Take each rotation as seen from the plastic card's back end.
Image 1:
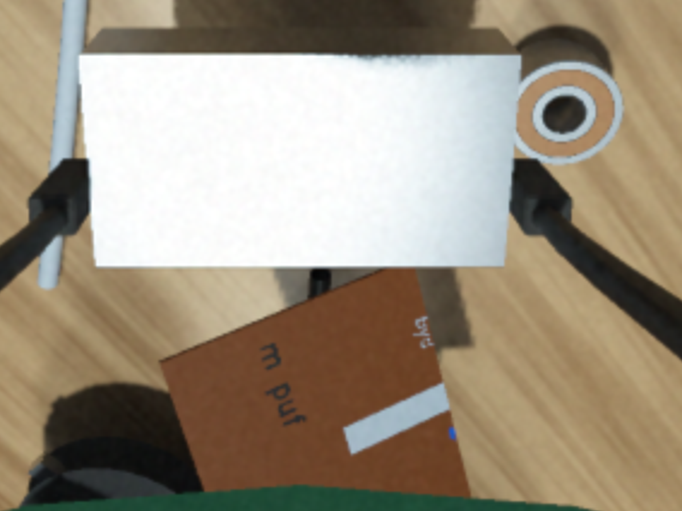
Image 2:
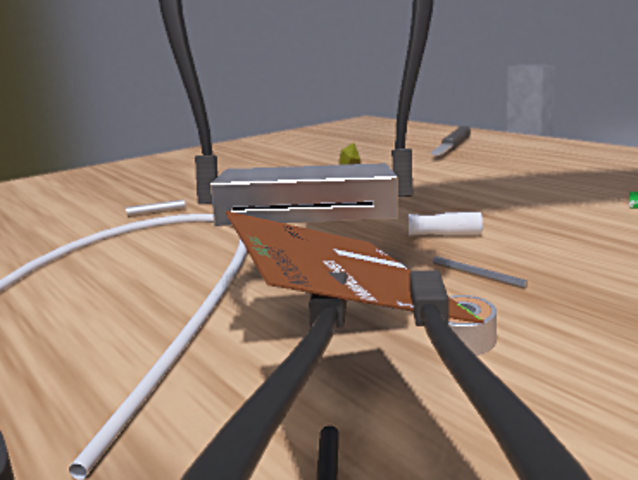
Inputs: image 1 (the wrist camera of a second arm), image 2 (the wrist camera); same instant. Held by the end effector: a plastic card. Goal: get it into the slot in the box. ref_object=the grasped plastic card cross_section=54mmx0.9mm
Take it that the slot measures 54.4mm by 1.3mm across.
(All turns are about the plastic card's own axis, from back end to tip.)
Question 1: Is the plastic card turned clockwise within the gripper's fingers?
yes
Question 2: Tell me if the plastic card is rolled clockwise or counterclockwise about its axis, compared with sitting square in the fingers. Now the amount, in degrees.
clockwise, 17.8 deg
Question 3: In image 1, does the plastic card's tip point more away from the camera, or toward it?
toward
